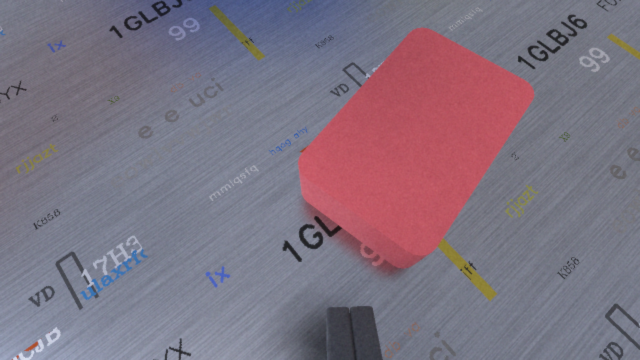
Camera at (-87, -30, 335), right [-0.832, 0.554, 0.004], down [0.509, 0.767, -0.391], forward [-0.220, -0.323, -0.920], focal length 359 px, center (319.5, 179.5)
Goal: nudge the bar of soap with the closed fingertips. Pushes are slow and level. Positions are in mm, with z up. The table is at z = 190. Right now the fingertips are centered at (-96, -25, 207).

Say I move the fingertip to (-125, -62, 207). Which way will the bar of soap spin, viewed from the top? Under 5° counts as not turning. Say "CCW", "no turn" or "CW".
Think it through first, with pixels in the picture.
The push goes from (348, 328) to (353, 196).
In the picture, it goes mostly up.
The center of mass is at (413, 142). Projected to the push's height, it's at (415, 137).
The push's line passes left of the center of mass.
Pushing up, left of the center of mass, turns it clockwise.
Answer: CW

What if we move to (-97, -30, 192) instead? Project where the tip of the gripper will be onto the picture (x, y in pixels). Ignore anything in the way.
(340, 315)

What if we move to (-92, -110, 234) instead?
(196, 107)
